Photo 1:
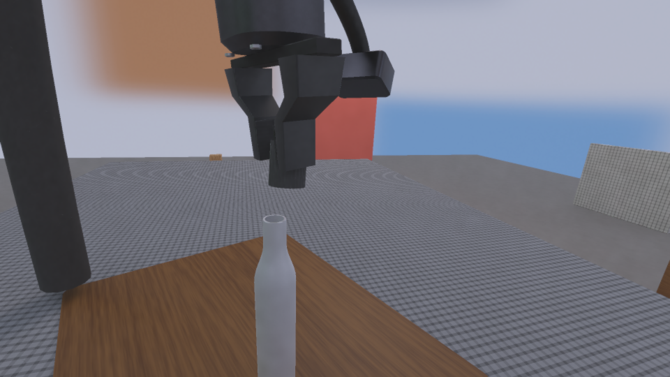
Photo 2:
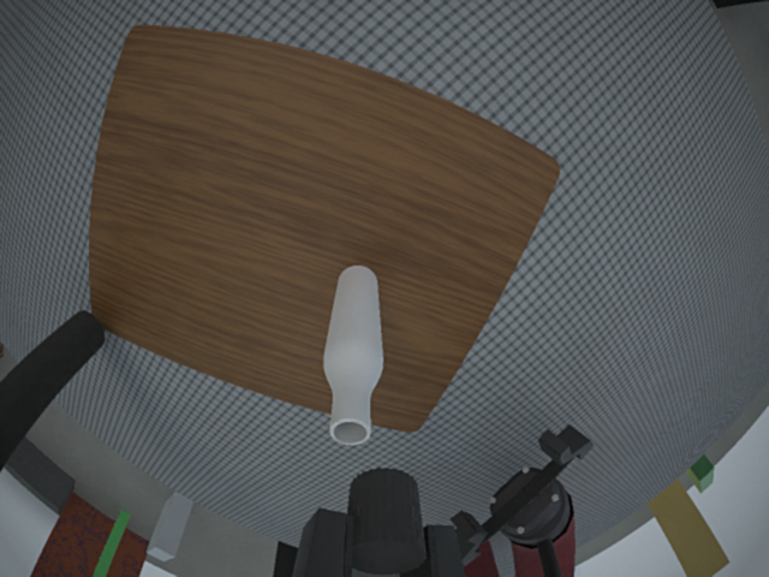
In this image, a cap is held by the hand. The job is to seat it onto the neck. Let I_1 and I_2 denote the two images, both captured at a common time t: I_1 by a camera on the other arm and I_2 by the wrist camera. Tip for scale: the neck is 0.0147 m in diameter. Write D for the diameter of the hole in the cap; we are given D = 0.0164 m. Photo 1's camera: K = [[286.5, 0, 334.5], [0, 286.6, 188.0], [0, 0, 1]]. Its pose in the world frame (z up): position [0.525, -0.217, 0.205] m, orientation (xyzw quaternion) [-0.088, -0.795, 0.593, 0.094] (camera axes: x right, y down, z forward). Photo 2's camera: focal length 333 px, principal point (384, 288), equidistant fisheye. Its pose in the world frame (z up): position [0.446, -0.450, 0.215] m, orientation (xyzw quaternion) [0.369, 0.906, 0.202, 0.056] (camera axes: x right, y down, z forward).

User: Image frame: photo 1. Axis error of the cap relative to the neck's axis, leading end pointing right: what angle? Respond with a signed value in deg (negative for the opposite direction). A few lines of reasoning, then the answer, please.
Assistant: Leading end at (286, 185)
10 mm back along its center line: (287, 168)
If it were straight, that would be at (286, 169)
The difference has a component of 1.0 px right
At about 1.75 px/mm, that's 1.0 / 1.75 = 0.6 mm
Its back end leans asin(0.6 / 10) = 3° that way, so its leading end points left
Final answer: -3
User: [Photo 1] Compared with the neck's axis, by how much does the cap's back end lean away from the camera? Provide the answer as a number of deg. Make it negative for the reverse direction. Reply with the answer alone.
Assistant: +8
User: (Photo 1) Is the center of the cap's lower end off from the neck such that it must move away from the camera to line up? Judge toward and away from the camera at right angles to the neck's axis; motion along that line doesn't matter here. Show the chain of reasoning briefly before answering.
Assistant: Photo 1: leading end at (286, 185), neck at (274, 218)
Photo 2: leading end at (383, 489), neck at (350, 433)
Let g be the gap along the axis, d the offset away from photo 1's camera, and s the offset to the right in photo 1
s ≈ 7.6 mm
In photo 1 it looks 18.9 mm out along the axis: 0.93 g + 0.38 d - 0.01 s = 18.9
In photo 2 it looks 18.2 mm out along the axis: 0.75 g - 0.47 d - 0.46 s = 18.2
Solving: g = 23.8 mm, d = -8.2 mm
Final answer: Yes
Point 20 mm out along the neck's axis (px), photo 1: (274, 188)
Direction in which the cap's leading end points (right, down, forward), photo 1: [-0.08, 0.99, 0.14]
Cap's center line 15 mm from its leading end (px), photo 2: (384, 528)
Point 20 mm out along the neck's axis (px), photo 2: (348, 478)
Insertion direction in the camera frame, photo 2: [-0.05, -0.41, 0.91]
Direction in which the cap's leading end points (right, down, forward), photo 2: [-0.01, -0.27, 0.96]
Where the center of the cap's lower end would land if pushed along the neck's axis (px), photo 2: (380, 434)
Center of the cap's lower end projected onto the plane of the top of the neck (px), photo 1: (286, 223)
